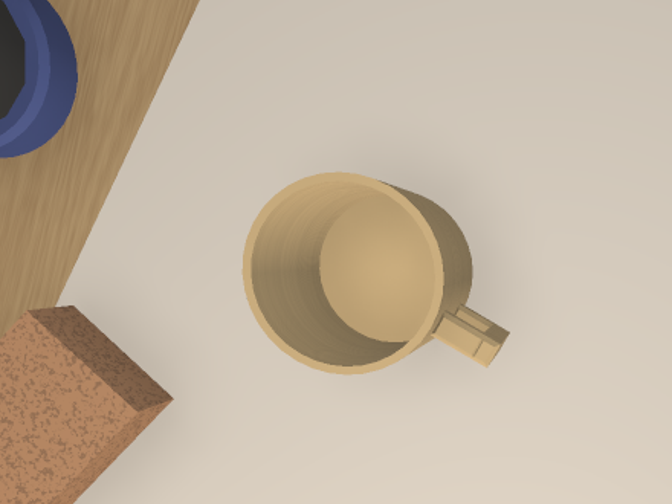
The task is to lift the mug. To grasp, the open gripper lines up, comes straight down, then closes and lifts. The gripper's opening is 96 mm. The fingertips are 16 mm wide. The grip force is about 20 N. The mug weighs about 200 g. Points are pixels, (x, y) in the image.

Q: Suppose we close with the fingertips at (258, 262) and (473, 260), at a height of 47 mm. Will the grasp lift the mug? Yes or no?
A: Yes
